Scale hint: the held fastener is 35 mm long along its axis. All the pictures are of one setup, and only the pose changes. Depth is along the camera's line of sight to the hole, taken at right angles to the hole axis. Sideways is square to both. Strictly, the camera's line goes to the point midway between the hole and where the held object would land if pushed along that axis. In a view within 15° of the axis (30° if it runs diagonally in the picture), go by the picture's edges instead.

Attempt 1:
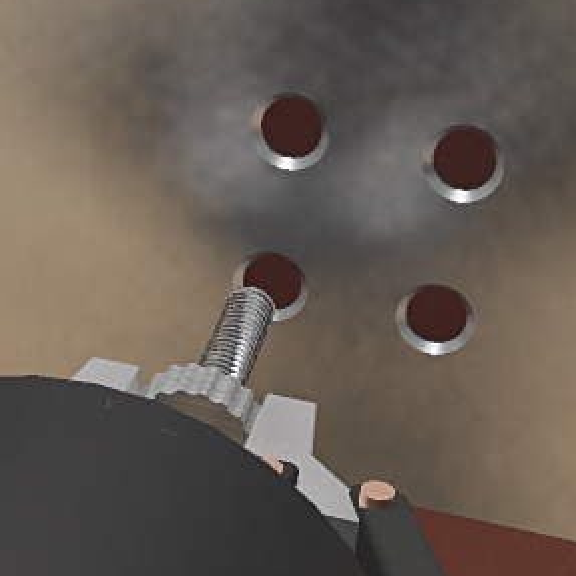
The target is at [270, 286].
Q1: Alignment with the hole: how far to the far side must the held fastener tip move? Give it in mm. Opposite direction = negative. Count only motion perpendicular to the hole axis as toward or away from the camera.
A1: -3
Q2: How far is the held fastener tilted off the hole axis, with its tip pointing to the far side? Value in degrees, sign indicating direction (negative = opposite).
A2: -9
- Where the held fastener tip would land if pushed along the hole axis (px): [256, 296]

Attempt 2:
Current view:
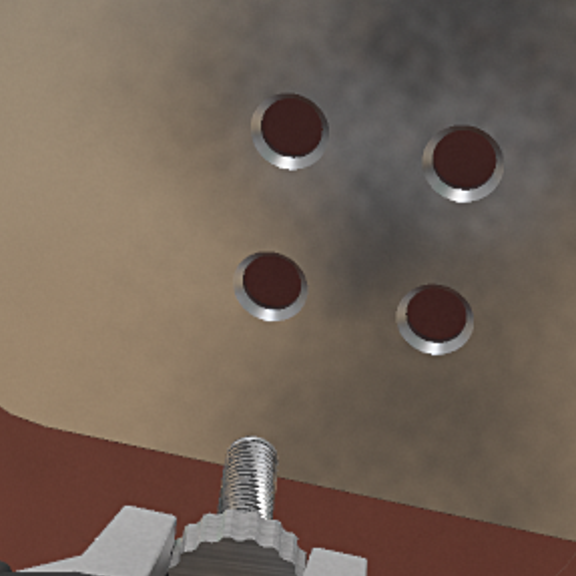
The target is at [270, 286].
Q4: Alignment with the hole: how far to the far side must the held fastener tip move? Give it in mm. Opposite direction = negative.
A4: -11
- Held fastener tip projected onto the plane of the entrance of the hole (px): [294, 362]

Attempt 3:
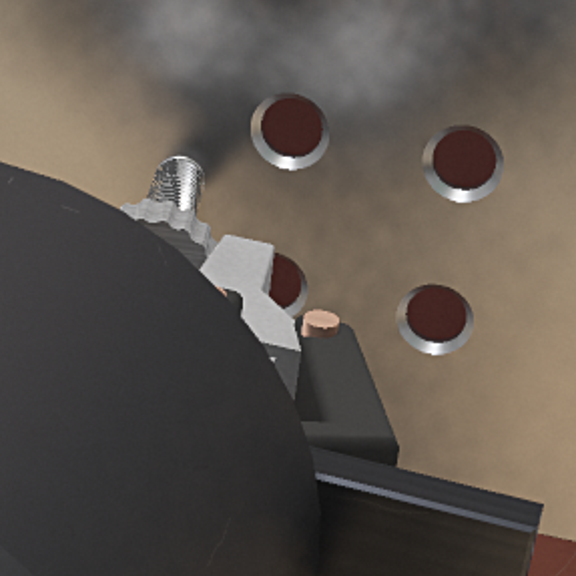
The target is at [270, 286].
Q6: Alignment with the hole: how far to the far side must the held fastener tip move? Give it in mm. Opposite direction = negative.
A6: 9
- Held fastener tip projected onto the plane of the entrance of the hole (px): [181, 176]

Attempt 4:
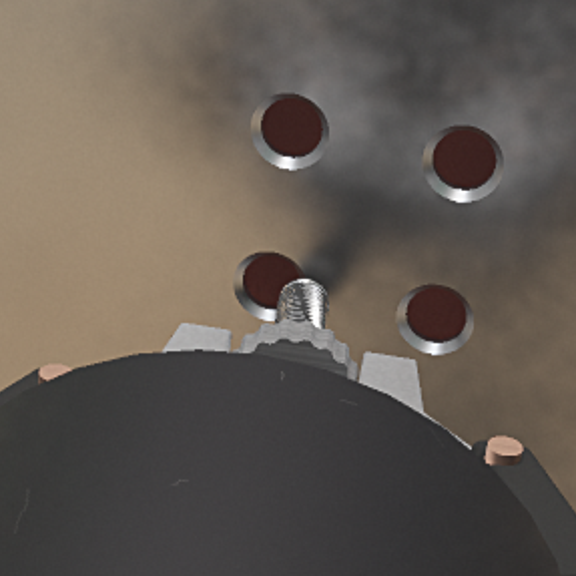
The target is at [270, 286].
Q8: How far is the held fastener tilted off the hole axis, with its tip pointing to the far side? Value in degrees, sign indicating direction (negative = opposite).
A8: 6
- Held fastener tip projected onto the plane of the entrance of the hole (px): [308, 292]

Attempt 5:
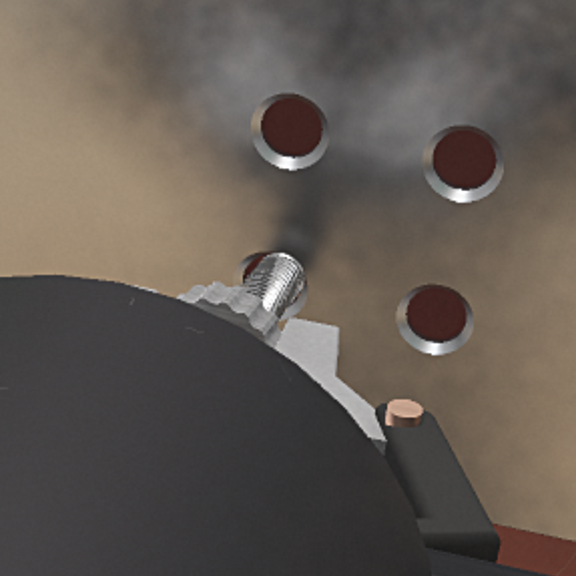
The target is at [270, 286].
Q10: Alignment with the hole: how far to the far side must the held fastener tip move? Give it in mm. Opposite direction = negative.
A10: 4
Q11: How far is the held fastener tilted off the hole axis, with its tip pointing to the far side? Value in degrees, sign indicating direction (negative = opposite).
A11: 2
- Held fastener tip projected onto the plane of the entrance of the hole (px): [285, 267]

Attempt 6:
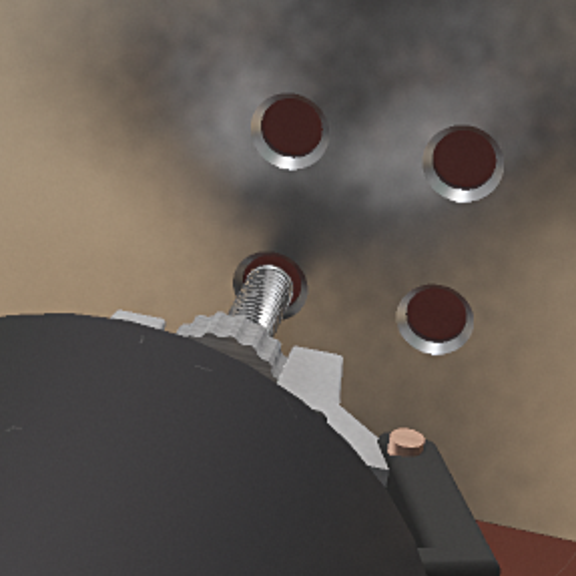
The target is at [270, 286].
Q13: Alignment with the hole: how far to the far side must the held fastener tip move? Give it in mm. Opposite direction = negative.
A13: 0
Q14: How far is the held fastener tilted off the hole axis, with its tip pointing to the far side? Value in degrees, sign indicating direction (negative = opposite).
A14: 0
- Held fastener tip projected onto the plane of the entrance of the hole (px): [270, 286]

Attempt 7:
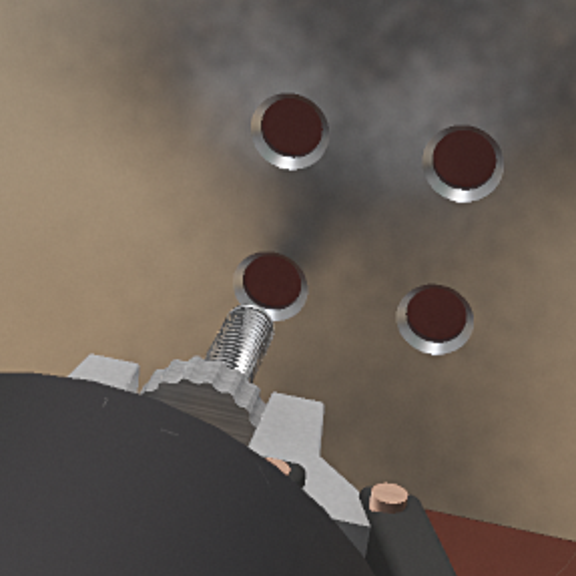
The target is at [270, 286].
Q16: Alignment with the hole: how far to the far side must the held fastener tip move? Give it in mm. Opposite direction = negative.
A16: 0
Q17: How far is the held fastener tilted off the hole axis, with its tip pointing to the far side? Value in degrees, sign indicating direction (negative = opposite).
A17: 0
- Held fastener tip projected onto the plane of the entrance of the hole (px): [270, 287]

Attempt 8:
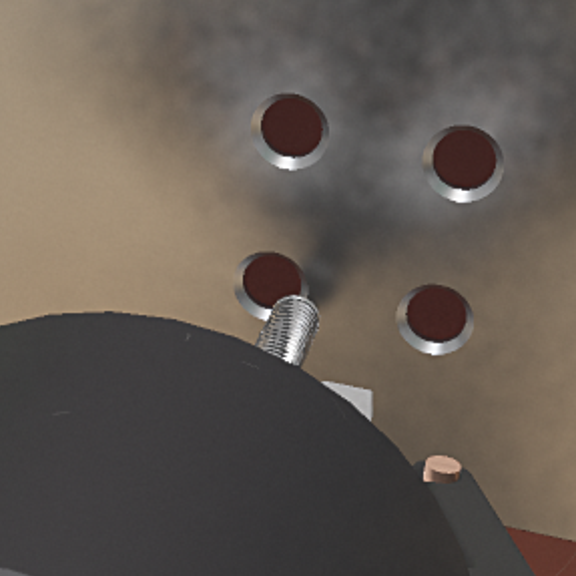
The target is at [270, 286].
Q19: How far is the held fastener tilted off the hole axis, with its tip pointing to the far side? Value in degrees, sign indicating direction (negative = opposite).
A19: -1
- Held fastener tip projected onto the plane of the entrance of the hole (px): [303, 302]
